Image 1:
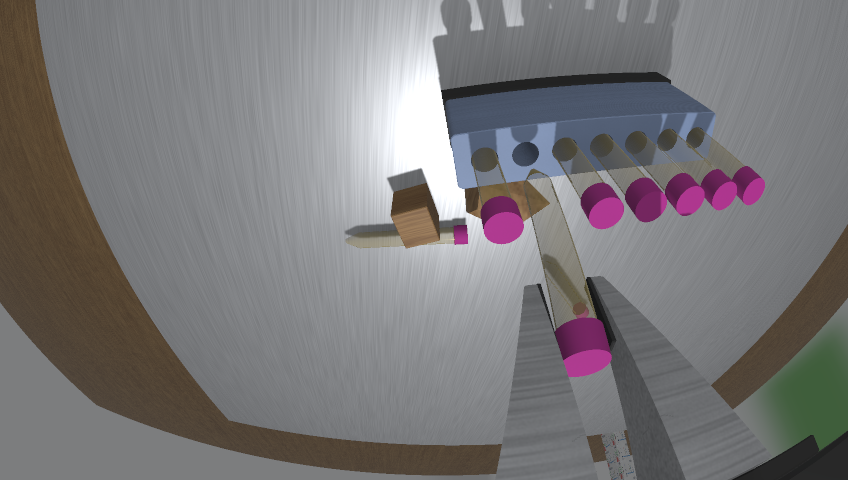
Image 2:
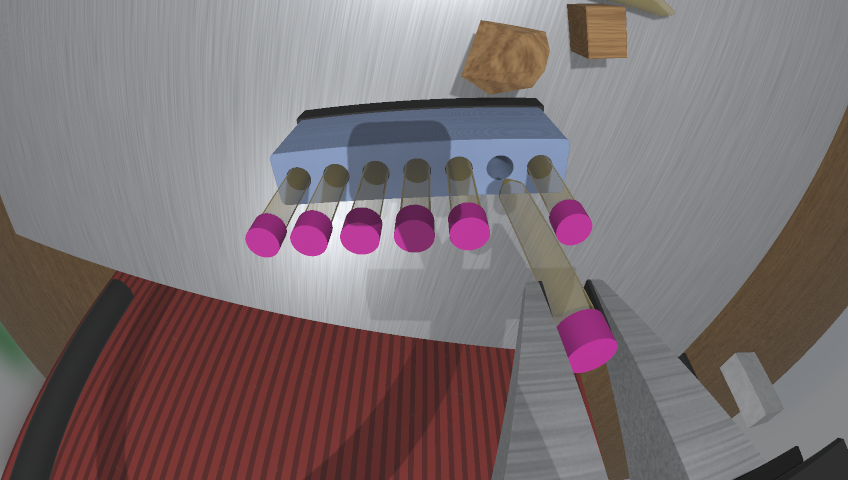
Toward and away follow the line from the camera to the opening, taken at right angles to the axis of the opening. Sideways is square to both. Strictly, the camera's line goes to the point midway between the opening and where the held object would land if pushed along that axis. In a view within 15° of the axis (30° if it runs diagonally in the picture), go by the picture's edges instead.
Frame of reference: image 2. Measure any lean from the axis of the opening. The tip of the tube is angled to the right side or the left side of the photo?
It is angled to the left side.
